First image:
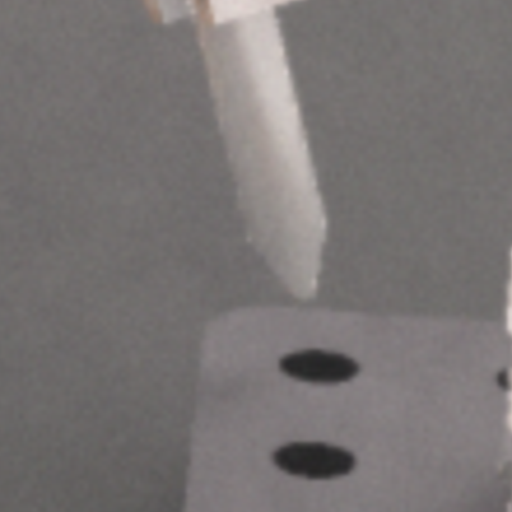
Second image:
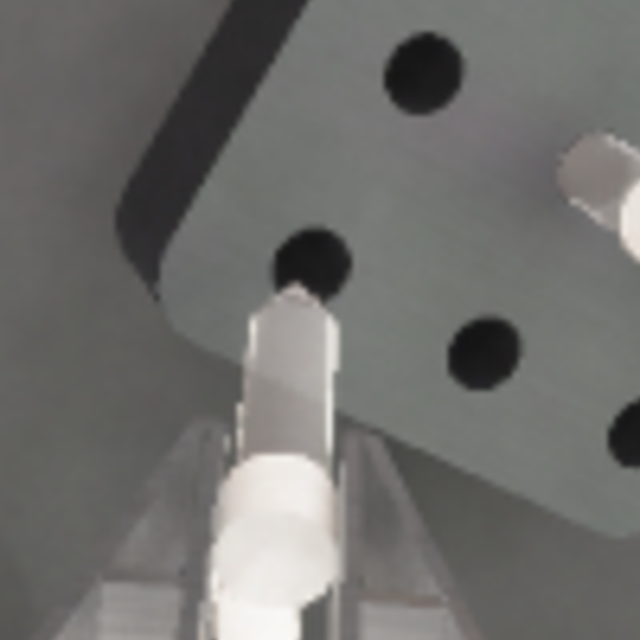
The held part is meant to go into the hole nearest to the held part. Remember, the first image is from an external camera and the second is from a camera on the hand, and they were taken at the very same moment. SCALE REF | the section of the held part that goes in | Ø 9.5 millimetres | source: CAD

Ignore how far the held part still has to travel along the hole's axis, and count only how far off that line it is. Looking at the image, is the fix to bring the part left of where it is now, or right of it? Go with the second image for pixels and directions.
The fix is to bring it right.
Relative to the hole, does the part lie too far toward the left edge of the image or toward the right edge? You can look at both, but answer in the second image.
It lies too far toward the left edge.
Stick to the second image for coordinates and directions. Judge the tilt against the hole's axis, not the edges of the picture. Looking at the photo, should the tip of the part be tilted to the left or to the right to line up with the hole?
To the left.
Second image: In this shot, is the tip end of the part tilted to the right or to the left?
It's tilted to the right.
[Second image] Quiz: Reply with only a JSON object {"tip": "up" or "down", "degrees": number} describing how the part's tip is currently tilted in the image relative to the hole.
{"tip": "up", "degrees": 9}
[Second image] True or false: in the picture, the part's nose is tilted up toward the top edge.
True
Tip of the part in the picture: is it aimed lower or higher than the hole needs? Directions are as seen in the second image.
higher
